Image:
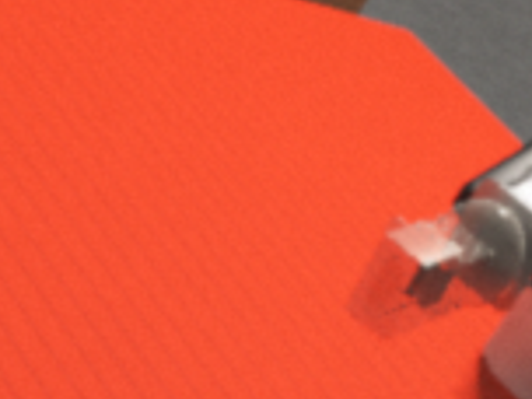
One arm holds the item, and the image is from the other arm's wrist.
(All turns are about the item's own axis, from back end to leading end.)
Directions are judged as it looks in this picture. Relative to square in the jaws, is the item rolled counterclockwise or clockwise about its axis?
Counterclockwise
